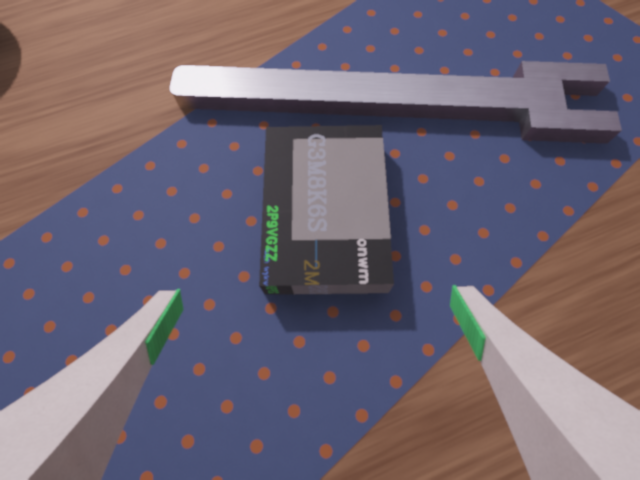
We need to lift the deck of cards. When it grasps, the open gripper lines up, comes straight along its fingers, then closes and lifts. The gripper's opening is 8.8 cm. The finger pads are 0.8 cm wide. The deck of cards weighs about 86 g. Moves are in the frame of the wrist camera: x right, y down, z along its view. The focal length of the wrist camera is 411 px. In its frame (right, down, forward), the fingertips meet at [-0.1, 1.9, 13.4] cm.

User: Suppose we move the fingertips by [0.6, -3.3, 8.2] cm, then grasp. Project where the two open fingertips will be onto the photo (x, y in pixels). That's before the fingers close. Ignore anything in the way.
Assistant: [244, 213] and [412, 211]

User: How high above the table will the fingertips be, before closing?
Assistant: 1.3 cm

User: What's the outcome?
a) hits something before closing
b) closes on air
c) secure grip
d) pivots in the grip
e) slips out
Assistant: c

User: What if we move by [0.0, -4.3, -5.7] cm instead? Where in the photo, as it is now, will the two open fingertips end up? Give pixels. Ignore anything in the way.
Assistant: [81, 115] and [547, 107]
